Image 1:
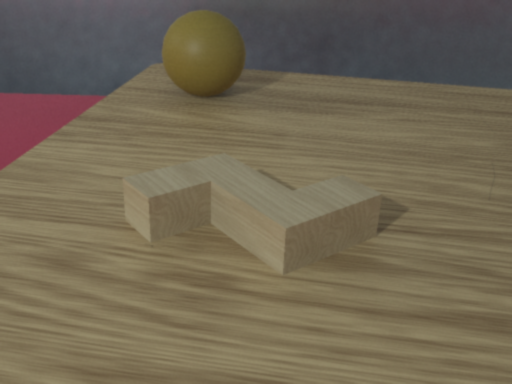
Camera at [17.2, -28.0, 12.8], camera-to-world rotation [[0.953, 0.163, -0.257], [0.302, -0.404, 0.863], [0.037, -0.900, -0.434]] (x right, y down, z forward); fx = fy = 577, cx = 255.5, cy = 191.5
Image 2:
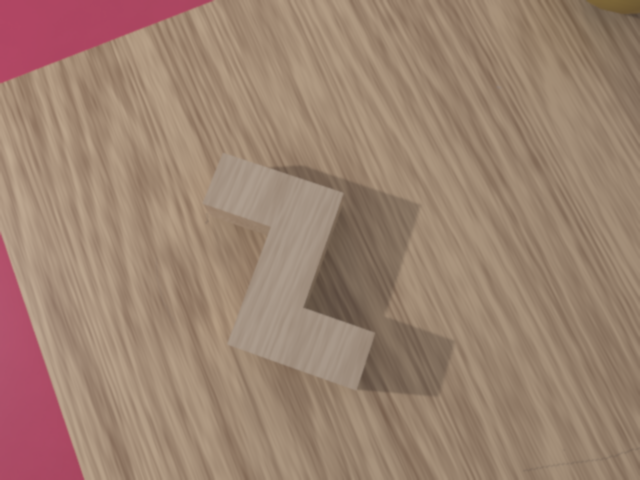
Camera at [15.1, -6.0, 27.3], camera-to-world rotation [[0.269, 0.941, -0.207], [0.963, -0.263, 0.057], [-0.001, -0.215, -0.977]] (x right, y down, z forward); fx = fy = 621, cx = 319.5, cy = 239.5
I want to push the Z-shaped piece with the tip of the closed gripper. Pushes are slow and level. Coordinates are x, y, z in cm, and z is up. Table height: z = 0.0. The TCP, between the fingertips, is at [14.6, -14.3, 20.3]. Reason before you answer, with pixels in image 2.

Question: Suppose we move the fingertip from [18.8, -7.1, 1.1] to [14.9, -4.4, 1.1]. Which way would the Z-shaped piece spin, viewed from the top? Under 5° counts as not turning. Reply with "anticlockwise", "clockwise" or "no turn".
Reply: Center of mass: [288, 271]
Path: [319, 475] to [357, 360]
Looking along the push, its line passes 4.0 cm right of the center of mass.
Pushing on the right turns it counterclockwise.
Answer: anticlockwise
